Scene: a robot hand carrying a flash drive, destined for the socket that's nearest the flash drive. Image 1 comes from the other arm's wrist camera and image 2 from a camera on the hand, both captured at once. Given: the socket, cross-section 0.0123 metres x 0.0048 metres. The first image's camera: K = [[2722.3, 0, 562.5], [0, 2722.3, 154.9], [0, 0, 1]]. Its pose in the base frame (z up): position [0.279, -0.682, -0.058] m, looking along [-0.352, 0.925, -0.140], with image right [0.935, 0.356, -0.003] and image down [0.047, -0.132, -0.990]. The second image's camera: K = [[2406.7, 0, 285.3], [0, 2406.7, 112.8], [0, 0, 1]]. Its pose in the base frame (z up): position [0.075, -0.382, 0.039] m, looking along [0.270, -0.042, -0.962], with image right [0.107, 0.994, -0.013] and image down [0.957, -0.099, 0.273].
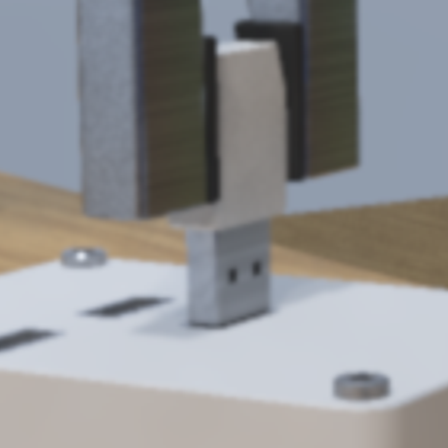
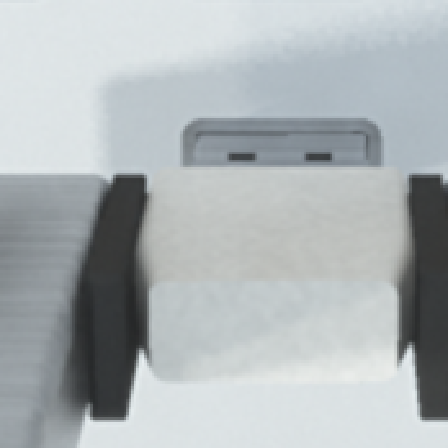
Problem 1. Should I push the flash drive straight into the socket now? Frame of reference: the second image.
Yes. It's lined up and straight, so guide it straight in.
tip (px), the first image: [230, 316]
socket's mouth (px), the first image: [230, 317]
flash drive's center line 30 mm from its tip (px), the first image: [225, 73]
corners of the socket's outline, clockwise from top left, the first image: [185, 325], [241, 307], [274, 310], [218, 328]
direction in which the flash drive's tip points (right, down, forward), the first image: [0.00, 0.99, 0.14]
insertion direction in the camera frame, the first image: [0.00, 0.99, 0.14]
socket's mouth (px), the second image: [281, 164]
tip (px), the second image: [281, 163]
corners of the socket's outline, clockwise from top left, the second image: [195, 132], [367, 131], [367, 195], [196, 196]
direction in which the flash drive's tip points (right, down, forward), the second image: [0.01, -0.27, 0.96]
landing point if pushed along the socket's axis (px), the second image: [281, 163]
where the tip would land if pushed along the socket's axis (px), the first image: [230, 317]
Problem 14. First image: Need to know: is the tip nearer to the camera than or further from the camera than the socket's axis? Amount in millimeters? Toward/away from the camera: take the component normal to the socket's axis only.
0.0 mm
